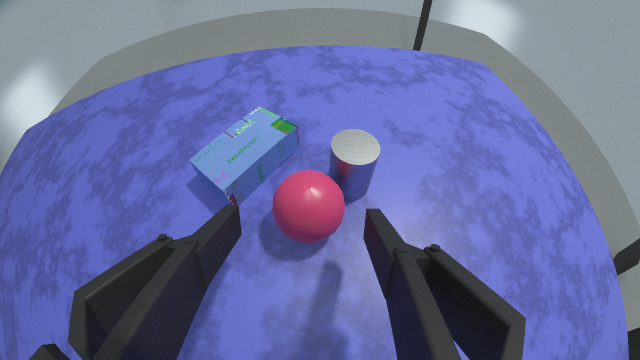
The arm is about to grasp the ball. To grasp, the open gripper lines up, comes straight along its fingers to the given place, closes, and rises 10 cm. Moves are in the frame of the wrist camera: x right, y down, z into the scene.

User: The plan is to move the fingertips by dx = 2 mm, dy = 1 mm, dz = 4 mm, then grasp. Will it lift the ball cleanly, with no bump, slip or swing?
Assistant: No

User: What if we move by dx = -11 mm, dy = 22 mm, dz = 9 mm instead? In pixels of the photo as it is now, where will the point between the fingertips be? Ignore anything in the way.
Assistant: (286, 251)

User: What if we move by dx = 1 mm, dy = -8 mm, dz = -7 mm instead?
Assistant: (301, 211)

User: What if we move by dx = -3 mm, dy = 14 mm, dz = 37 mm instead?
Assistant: (301, 232)

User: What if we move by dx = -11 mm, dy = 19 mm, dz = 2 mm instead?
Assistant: (285, 250)

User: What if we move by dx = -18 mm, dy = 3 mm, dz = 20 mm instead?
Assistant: (279, 222)

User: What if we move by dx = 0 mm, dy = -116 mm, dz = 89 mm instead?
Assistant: (308, 94)
